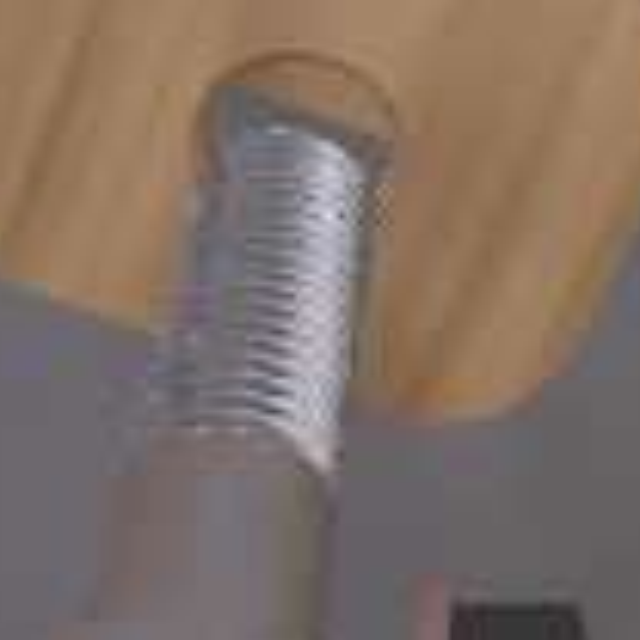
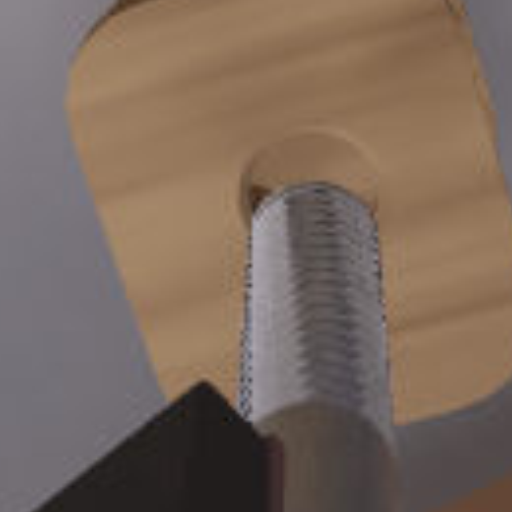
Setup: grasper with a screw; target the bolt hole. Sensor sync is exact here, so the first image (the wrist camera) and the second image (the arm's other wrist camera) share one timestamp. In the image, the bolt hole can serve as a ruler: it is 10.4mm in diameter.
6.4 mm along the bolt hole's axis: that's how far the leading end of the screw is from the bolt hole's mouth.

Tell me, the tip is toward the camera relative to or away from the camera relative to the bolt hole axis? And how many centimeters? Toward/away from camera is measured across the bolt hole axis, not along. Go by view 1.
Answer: 0.00 cm
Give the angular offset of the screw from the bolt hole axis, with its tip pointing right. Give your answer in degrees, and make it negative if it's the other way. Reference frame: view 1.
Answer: 0
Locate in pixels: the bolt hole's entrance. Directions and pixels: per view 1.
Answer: [297, 149]
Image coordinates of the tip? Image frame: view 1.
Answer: [285, 203]
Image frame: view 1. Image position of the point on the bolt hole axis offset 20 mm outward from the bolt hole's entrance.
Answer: [264, 338]
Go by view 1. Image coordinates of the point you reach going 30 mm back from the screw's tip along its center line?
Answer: [224, 533]
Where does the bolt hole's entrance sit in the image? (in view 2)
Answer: [314, 197]
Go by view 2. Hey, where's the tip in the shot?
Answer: [314, 238]
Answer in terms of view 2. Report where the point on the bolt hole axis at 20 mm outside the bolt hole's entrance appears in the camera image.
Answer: [313, 334]
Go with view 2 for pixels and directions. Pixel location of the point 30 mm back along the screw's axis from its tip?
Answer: [314, 491]
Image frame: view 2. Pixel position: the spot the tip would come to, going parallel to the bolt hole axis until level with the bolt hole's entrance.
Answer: [314, 198]
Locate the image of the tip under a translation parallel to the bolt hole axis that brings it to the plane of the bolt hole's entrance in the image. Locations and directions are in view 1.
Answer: [295, 148]
